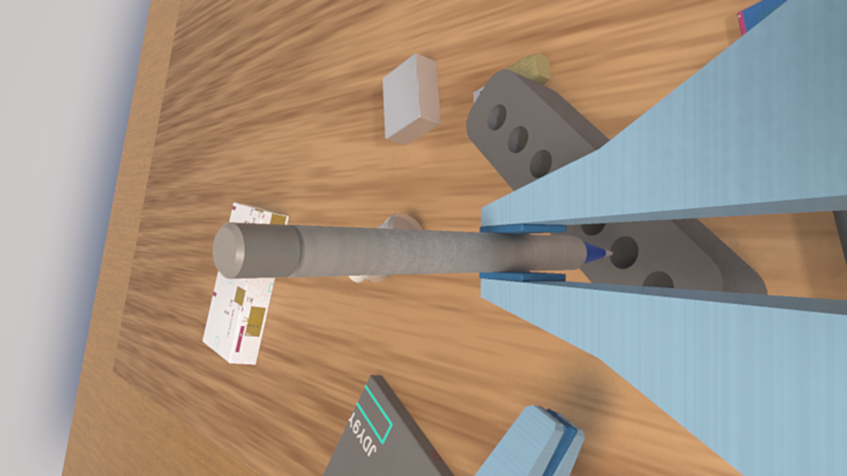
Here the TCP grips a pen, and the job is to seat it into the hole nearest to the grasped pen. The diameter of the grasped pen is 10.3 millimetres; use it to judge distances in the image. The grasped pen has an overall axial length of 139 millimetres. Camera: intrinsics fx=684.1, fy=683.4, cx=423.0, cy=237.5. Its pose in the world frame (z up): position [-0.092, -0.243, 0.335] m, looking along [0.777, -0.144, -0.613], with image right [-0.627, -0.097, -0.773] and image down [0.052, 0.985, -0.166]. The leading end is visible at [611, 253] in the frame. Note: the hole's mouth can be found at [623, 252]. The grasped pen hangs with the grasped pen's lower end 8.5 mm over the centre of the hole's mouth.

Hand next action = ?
Tilt the pen's rear end 6.8 degrees toward the top of the picture and 9.0 degrees to the far side, pivoting on its leading end. Move the pen 1 mm toward the top of the picture and 2 mm to the far side. Then push it straight in.
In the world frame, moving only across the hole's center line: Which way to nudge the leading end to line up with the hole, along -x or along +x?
+x
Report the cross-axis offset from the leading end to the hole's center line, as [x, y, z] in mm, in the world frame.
[1.3, -1.6, 0.0]
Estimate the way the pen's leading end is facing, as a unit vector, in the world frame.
[0.12, -0.15, -0.98]
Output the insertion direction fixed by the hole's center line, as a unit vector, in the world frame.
[0.00, 0.00, -1.00]
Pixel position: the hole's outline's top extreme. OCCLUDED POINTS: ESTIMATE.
[628, 236]
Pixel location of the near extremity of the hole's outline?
[637, 256]
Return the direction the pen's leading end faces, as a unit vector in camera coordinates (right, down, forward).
[0.70, 0.02, 0.72]
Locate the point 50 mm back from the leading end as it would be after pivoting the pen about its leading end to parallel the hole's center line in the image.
[503, 226]
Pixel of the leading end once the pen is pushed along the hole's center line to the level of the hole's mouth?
[626, 257]
